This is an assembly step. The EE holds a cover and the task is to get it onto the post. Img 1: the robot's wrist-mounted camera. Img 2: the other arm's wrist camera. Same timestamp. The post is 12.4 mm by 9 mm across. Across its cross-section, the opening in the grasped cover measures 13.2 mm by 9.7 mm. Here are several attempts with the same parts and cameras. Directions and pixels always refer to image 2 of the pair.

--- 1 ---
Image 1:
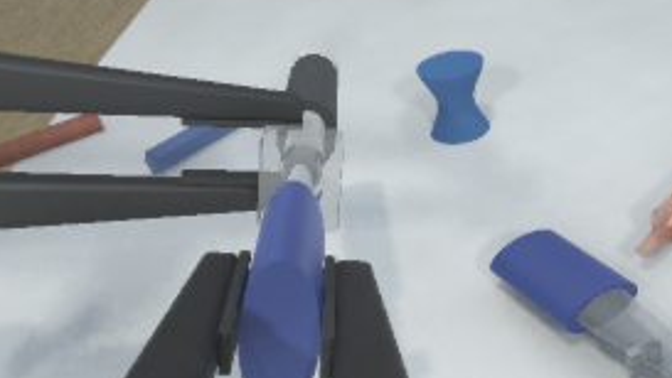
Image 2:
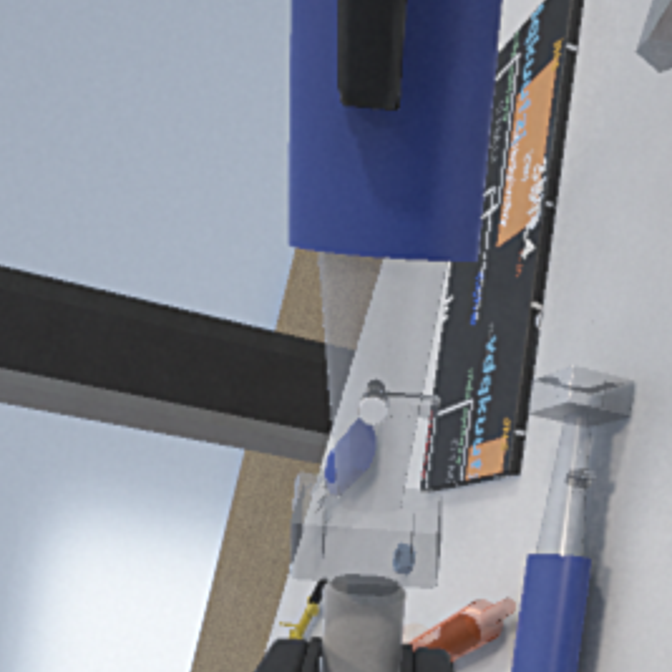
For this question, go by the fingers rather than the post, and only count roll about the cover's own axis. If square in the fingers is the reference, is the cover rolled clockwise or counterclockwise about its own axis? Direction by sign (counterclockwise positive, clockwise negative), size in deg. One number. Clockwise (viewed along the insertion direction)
0
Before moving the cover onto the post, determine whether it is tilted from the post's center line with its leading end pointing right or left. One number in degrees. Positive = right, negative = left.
0
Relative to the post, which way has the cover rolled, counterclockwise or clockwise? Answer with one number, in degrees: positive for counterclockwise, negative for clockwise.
0
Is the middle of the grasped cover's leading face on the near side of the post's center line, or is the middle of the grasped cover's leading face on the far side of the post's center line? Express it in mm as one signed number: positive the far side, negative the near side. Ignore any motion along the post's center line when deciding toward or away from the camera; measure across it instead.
0.0
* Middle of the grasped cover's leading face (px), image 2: [366, 559]
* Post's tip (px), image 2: [365, 584]
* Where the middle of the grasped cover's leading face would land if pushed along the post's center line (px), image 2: [365, 584]

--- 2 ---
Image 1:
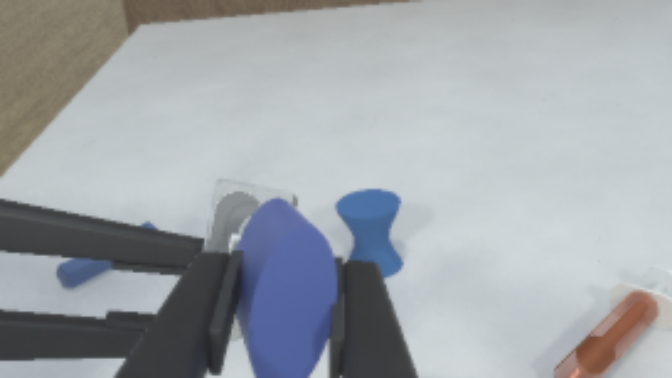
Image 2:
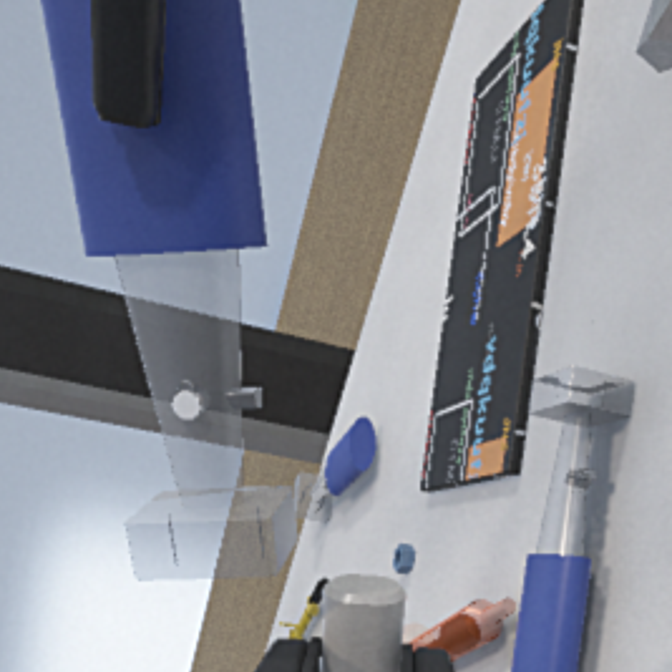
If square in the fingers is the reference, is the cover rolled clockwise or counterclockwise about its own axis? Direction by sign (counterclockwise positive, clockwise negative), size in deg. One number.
-8
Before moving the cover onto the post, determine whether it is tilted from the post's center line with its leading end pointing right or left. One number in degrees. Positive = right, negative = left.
7
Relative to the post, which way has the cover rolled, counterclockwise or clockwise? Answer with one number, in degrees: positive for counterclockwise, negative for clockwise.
-3
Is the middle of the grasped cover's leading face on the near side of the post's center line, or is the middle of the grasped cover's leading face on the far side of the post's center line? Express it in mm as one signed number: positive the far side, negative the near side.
3.7
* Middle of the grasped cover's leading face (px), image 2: [220, 559]
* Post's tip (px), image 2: [365, 584]
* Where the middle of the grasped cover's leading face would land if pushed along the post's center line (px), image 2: [220, 571]

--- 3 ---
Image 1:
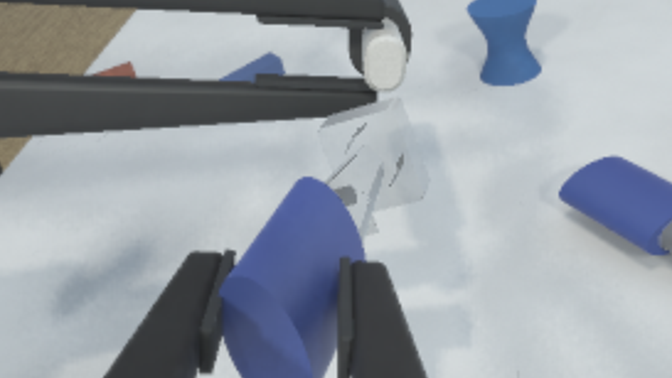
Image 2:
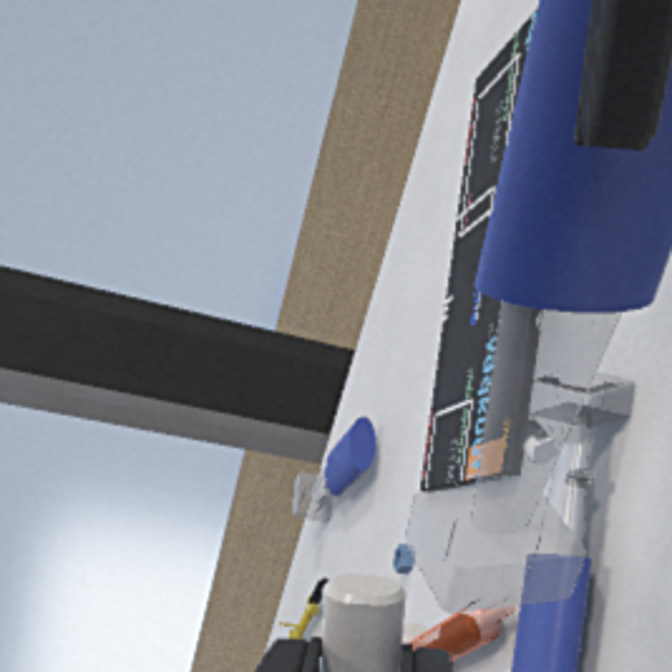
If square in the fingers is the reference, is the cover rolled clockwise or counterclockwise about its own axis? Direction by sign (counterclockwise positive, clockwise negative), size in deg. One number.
24
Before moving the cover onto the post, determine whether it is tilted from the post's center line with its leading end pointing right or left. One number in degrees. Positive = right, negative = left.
-7
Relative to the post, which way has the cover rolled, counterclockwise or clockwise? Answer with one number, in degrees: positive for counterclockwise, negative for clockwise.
24
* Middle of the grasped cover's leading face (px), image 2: [486, 569]
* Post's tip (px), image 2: [365, 584]
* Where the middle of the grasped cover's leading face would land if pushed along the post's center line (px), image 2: [483, 593]

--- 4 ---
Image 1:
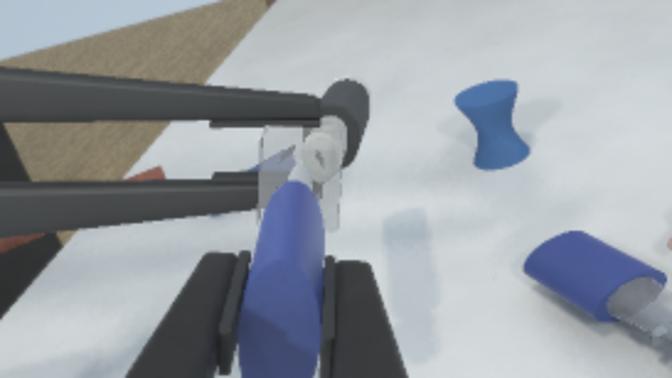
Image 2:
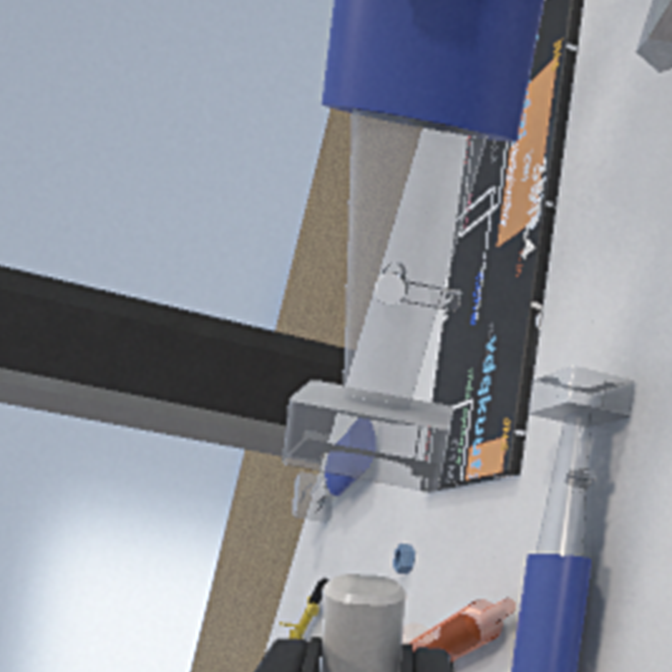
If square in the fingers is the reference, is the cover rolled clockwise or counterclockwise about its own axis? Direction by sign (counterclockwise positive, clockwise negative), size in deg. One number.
0
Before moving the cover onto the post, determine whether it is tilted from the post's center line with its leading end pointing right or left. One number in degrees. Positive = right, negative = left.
-6
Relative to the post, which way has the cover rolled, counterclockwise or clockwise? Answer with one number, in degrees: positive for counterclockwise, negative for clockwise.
-4
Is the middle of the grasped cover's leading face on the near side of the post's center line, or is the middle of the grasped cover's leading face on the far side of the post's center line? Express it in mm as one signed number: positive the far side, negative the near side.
-2.1
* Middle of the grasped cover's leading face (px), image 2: [366, 464]
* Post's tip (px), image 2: [365, 584]
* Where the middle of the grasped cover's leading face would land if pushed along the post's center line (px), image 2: [360, 590]

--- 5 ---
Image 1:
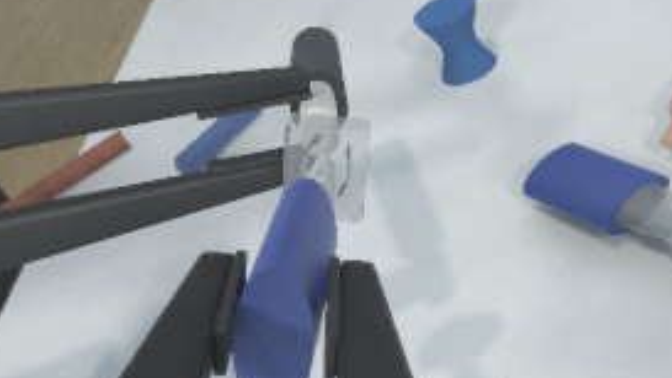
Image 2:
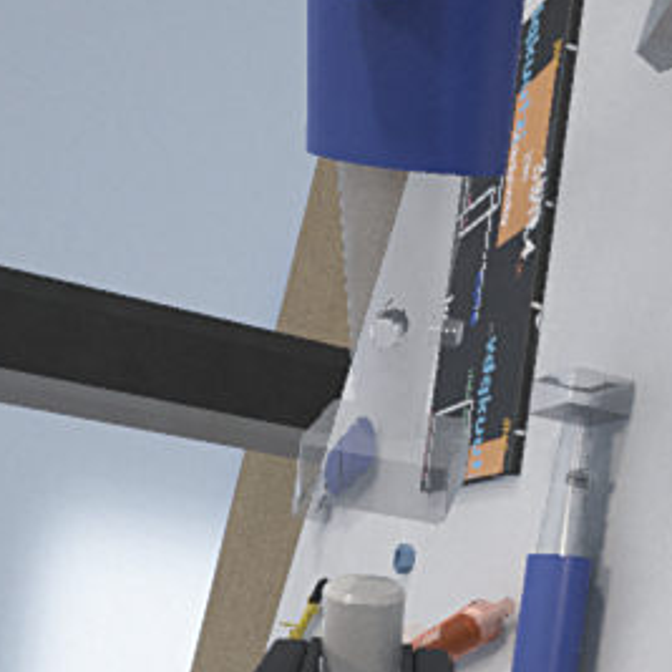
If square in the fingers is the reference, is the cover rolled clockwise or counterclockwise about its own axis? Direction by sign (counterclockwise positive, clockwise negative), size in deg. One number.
0
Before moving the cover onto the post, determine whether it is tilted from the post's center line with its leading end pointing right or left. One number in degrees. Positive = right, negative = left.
0
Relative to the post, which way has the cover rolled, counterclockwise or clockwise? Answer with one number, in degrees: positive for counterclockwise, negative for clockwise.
-13
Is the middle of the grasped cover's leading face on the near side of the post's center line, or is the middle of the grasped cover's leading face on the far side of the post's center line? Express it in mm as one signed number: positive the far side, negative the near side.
1.3
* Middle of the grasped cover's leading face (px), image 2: [385, 486]
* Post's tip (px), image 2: [365, 584]
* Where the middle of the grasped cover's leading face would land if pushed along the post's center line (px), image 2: [379, 581]
